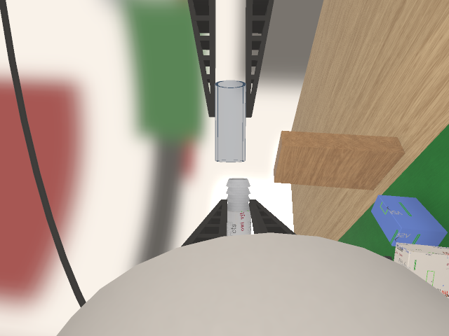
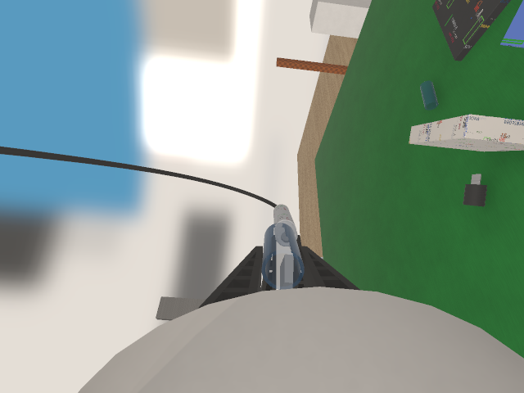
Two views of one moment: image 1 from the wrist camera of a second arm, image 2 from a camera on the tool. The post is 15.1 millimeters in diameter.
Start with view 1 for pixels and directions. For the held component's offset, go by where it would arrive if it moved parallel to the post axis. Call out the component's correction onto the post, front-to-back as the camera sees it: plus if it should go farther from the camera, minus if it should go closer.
-2 mm

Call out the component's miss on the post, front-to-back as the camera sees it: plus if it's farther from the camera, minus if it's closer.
+2 mm

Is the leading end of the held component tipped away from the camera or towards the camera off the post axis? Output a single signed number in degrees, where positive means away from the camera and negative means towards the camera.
3

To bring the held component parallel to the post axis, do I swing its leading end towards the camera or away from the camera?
towards

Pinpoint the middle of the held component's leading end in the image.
[230, 161]

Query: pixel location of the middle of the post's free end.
[238, 179]

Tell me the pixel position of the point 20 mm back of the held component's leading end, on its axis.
[230, 128]

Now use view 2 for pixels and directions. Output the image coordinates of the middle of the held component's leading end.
[279, 237]

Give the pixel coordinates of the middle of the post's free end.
[286, 237]

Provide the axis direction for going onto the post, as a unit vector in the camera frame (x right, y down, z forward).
[0.02, -0.09, 1.00]

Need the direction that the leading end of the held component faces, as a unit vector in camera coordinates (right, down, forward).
[0.01, -0.15, 0.99]

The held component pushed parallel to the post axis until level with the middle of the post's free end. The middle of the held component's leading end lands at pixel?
[279, 233]

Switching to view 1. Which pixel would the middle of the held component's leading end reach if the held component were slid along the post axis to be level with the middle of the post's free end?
[230, 178]
